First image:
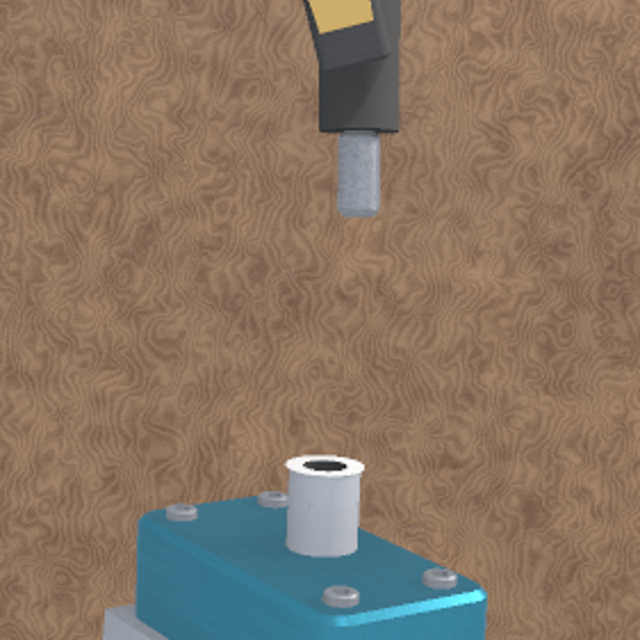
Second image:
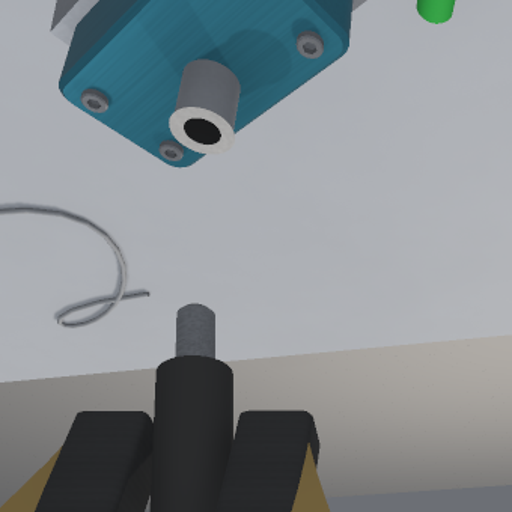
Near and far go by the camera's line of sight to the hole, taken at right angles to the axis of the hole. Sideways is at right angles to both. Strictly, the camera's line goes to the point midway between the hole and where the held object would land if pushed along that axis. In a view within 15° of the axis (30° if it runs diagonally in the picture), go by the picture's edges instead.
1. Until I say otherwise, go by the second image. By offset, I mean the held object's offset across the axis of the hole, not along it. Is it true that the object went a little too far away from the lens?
Yes
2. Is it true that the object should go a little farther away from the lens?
No
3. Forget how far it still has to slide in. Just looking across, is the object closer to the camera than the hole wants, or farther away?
farther away
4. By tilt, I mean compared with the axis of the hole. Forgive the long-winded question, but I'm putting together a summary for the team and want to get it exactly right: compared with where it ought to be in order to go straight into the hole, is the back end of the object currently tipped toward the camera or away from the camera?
Toward
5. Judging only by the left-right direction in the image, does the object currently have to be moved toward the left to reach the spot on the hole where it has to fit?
Yes
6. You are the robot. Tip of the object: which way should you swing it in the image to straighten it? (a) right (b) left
a
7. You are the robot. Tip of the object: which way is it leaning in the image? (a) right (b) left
b
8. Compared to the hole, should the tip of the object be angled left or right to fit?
Right.
